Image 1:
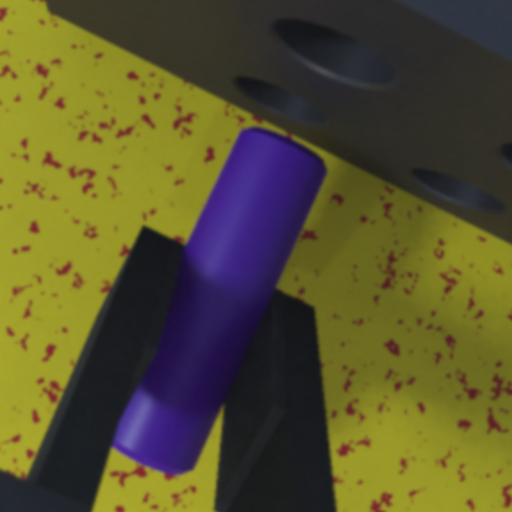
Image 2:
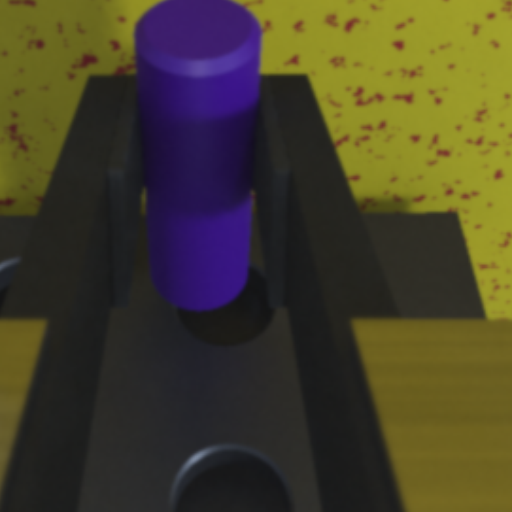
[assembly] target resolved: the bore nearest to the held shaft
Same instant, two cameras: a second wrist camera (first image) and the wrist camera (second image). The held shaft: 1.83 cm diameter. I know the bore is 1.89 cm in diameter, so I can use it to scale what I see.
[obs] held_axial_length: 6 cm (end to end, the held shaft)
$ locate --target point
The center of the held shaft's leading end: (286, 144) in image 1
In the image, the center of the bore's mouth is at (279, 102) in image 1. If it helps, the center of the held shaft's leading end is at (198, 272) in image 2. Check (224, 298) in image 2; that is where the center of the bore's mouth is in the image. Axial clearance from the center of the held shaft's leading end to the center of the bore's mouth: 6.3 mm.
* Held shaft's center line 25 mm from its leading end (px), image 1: (229, 267)
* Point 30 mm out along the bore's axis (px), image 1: (210, 249)
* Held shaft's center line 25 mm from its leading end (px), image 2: (198, 186)
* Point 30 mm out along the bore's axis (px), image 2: (227, 200)
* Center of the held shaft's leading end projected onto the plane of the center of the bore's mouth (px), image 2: (199, 291)
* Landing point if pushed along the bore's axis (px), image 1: (300, 115)
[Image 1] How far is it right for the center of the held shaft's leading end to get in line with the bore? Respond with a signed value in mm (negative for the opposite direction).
-4.6
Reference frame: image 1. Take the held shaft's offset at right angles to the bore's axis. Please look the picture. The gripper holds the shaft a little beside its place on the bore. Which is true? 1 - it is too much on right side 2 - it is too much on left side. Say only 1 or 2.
1
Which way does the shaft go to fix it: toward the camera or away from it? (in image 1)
Toward the camera, 2.2 mm.
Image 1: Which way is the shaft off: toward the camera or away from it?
Away from the camera, 2.2 mm.
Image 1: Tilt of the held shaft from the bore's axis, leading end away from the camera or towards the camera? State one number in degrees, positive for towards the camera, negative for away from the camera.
1.0
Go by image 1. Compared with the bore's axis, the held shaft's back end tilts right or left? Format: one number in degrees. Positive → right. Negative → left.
-0.1
